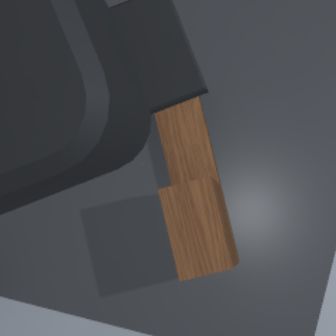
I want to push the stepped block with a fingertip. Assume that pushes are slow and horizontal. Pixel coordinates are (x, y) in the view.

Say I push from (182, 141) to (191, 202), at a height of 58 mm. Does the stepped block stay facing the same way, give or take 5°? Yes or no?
Yes
